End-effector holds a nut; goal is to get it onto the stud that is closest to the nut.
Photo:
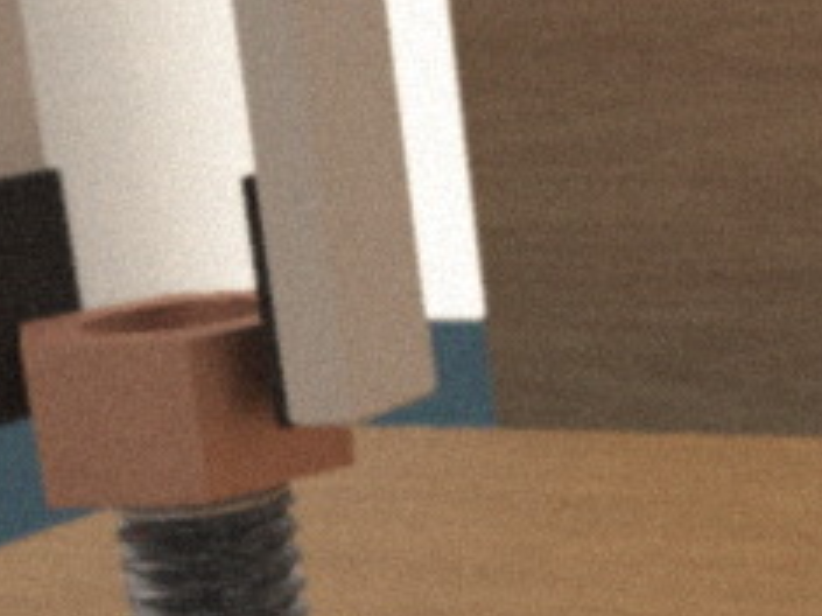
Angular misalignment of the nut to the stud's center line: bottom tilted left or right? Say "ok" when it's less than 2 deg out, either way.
ok
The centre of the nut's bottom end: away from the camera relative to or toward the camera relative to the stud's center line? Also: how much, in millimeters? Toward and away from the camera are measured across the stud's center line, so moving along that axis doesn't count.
Unclear from this view: somewhere between 6 mm toward and 4 mm away. A closer look or another angle would help.
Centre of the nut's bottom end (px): (198, 469)
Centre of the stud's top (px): (201, 487)
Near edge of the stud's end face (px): (204, 504)
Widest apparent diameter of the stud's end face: 169 px
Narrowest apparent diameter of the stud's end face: 34 px
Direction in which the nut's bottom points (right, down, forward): [0.09, 0.96, 0.25]
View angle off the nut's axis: 79 deg
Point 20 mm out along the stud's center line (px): (178, 336)
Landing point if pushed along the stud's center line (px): (201, 487)
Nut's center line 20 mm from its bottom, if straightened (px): (175, 318)
